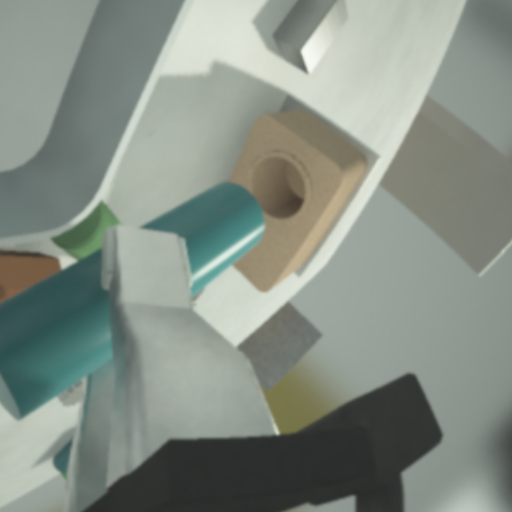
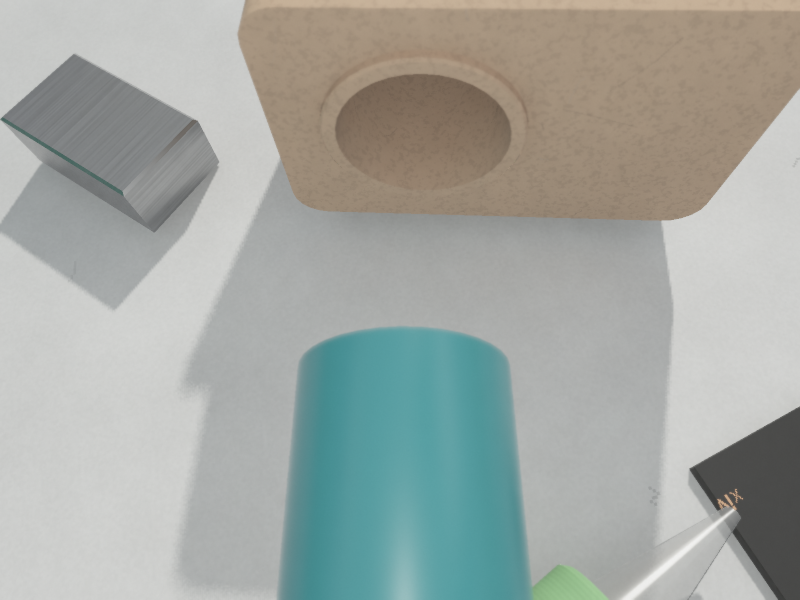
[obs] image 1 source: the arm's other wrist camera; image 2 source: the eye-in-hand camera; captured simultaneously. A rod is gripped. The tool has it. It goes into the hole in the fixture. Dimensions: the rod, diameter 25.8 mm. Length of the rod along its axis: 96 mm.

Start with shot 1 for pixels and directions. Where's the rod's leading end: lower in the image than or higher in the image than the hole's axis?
lower
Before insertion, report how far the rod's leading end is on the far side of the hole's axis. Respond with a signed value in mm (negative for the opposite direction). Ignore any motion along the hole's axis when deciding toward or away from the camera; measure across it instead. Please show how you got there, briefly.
Shot 1: leading end at (233, 216), hole at (277, 188)
Shot 2: leading end at (403, 373), hole at (422, 140)
Let g be the gap along the axis, d the offset away from shot 1's camera, and s the offset downward in shot 1
s ≈ 2.9 mm
In shot 1 it looks 18.6 mm out along the axis: 0.54 g + 0.84 d - 0.01 s = 18.6
In shot 2 it looks 27.8 mm out along the axis: 0.78 g + 0.31 d - 0.55 s = 27.8
Solving: g = 38.8 mm, d = -2.8 mm
So: -2.8
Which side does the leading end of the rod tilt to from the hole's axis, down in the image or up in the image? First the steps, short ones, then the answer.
Leading end at (233, 216)
50 mm back along its center line: (133, 283)
If it were straight, that would be at (124, 264)
The difference has a component of 21.0 px down in the image
At about 3.64 px/mm, that's 21.0 / 3.64 = 5.8 mm
Its back end leans asin(5.8 / 50) = 7° that way, so its leading end points up in the image
So: up
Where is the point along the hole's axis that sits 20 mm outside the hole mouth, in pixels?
(252, 199)
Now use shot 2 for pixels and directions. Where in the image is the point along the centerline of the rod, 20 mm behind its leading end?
(404, 549)
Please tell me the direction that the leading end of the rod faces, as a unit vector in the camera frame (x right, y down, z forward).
[0.00, -0.87, 0.49]
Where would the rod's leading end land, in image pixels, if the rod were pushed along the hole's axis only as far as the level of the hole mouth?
(418, 123)
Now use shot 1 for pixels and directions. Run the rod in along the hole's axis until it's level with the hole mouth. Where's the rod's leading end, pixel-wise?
(284, 192)
